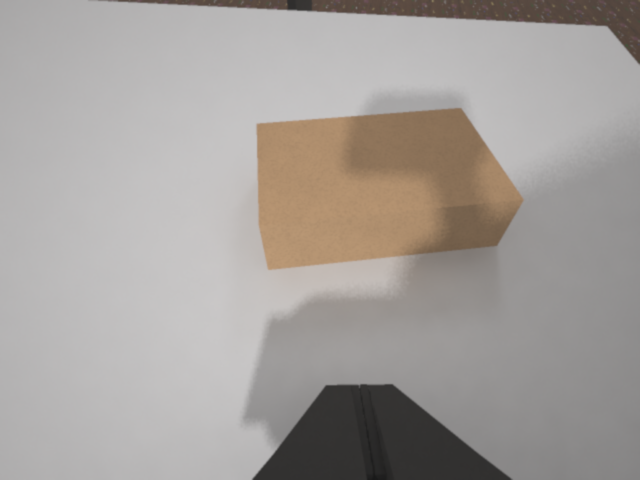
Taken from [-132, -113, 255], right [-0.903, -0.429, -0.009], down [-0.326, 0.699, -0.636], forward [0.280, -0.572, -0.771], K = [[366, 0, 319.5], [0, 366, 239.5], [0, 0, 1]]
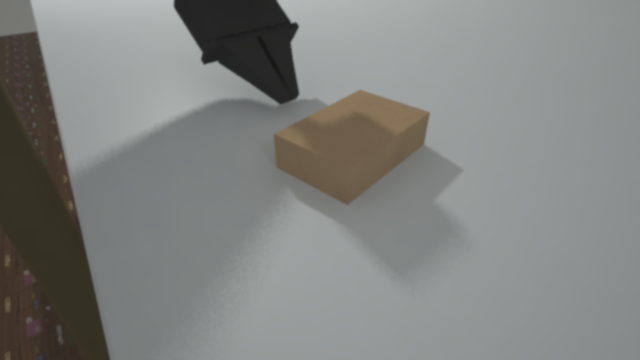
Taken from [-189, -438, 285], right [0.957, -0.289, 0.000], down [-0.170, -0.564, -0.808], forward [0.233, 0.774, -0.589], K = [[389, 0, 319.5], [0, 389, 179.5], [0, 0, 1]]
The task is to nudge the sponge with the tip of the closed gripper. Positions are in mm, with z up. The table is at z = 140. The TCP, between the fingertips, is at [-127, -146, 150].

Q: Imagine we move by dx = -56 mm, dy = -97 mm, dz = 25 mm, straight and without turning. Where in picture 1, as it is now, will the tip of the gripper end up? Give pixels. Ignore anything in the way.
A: [629, 169]

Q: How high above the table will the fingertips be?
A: 35 mm

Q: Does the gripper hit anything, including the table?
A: No.

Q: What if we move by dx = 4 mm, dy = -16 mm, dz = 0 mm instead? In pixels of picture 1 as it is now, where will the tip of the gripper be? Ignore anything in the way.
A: [365, 337]

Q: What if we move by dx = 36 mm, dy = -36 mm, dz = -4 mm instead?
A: [302, 260]

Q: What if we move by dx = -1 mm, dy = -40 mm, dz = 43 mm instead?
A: [435, 185]
